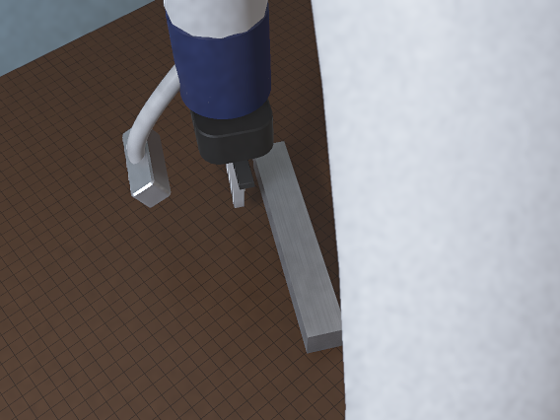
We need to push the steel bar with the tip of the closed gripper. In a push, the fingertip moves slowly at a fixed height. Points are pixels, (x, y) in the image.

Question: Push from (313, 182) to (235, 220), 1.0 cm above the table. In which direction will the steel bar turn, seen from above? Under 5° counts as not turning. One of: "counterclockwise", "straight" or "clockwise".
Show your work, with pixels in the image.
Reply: In the image, it goes mostly left.
The center of mass is at (294, 238).
The push's line passes above the center of mass.
Pushing left, above the center of mass, turns it counterclockwise.
Answer: counterclockwise
